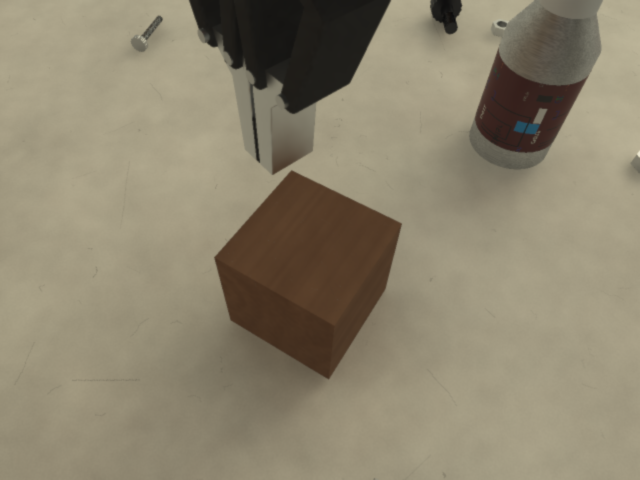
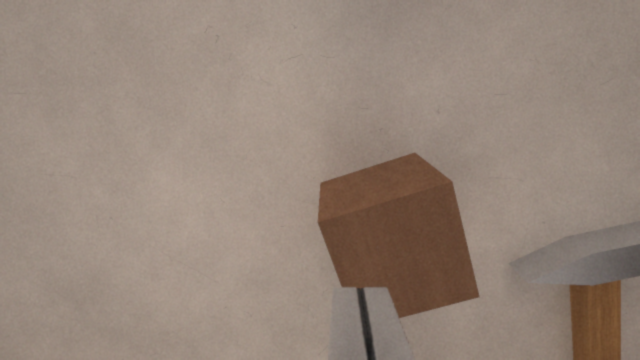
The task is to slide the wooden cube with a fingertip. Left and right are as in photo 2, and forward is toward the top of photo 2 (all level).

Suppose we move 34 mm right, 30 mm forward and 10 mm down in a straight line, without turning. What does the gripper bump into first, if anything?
Nothing
